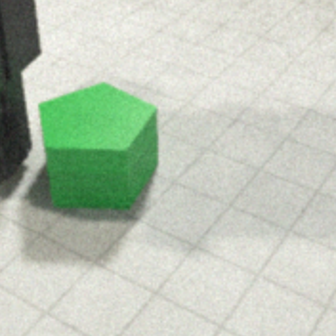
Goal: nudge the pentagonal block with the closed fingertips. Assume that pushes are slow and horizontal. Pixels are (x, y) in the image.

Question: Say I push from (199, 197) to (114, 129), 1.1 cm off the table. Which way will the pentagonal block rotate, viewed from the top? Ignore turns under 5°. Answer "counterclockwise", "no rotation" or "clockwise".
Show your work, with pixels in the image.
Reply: In the image, it goes mostly left.
The center of mass is at (96, 146). Projected to the push's height, it's at (97, 155).
The push's line passes above the center of mass.
Pushing left, above the center of mass, turns it counterclockwise.
Answer: counterclockwise
